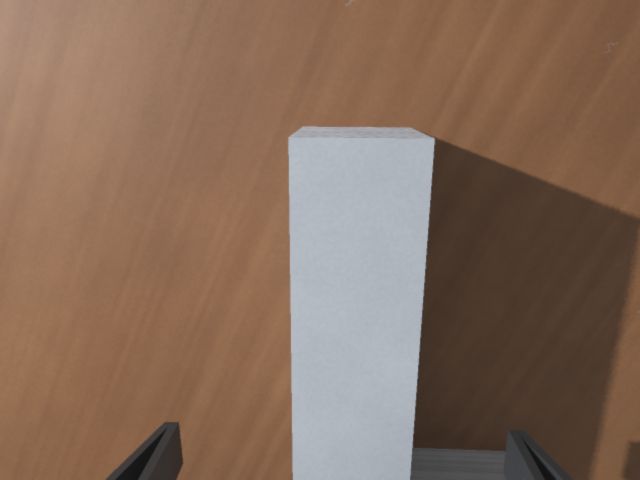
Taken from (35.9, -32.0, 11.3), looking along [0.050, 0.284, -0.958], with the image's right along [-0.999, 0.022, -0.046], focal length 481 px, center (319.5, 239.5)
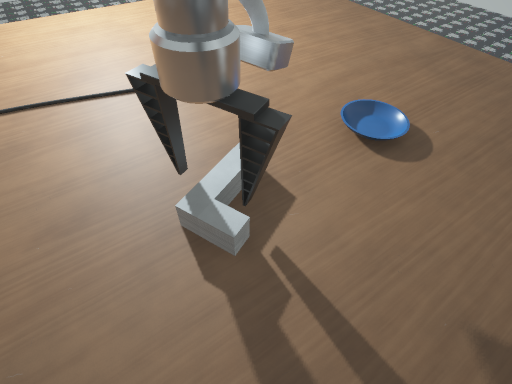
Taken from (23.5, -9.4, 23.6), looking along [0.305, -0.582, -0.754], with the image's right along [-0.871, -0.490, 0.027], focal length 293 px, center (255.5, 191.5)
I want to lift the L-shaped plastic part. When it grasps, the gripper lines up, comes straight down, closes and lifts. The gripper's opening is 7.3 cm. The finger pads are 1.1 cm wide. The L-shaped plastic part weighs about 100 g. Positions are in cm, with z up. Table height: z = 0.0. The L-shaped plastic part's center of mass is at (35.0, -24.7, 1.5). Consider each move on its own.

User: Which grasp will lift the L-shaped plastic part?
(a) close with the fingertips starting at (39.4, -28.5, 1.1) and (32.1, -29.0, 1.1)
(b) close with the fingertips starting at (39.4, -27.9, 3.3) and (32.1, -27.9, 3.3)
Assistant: (a)

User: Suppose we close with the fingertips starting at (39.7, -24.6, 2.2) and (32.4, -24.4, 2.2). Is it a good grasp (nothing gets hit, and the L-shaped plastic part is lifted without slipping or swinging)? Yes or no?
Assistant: Yes

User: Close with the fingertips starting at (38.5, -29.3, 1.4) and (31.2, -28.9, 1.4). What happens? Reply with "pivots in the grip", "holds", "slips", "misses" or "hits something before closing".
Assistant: holds

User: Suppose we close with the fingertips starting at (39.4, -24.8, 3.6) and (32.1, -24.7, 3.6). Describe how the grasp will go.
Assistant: The fingers miss it, and close on air.

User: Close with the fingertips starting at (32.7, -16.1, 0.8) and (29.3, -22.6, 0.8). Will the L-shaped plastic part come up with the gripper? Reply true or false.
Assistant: false

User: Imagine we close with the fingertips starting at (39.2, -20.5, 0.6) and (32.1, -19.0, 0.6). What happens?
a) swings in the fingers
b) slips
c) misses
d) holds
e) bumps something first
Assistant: b

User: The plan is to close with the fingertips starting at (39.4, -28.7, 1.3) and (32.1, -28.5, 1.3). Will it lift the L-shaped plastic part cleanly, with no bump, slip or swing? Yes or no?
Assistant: Yes

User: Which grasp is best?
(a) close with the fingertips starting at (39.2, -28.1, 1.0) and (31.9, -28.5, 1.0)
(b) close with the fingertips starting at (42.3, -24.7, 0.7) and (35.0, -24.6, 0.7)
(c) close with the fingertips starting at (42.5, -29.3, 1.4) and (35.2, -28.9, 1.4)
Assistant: (a)

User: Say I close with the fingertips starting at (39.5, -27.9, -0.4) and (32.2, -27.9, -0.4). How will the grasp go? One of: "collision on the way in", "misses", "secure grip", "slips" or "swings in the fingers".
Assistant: collision on the way in
